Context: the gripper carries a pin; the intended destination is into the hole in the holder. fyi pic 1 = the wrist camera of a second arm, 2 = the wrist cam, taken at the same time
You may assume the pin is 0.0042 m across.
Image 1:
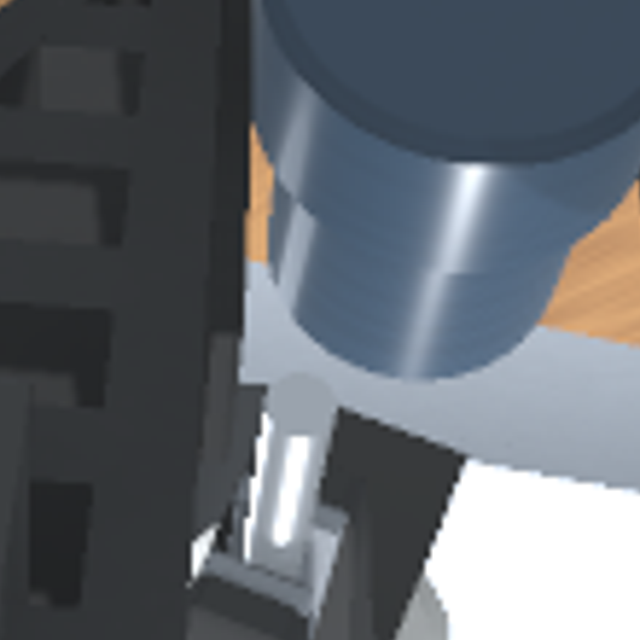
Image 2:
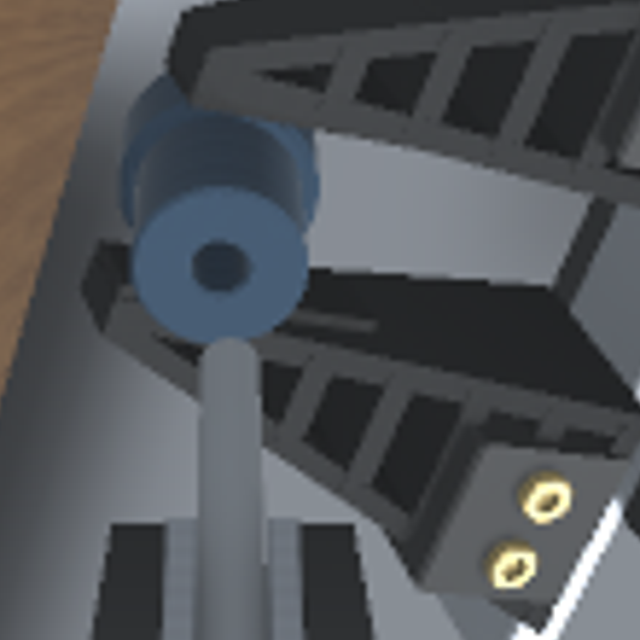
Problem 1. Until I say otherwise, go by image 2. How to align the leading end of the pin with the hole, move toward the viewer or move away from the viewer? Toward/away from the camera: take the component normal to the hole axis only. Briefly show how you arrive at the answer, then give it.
Image 2: tip at (229, 364), hole at (219, 269)
Image 1: tip at (300, 405), hole at (413, 248)
Let g be the gap along the axis, d the offset away from image 2's camera, and s the offset to the right in image 2
s ≈ 0.7 mm
In image 2 it looks 6.7 mm out along the axis: 0.46 g + 0.89 d = 6.7
In image 1 it looks -4.0 mm across the axis (right is positive): 0.99 d - 0.13 s = -4.0
Solving: g = 22.2 mm, d = -3.9 mm
Answer: Away
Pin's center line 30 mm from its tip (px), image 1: (271, 562)
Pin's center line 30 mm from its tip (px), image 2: (232, 617)
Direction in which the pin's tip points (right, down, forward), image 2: [-0.01, -0.49, 0.87]
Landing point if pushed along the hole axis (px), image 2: (227, 224)
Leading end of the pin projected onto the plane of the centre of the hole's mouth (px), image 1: (331, 232)
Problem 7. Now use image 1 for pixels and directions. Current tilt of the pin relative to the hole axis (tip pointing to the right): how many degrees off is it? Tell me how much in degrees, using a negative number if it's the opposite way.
0
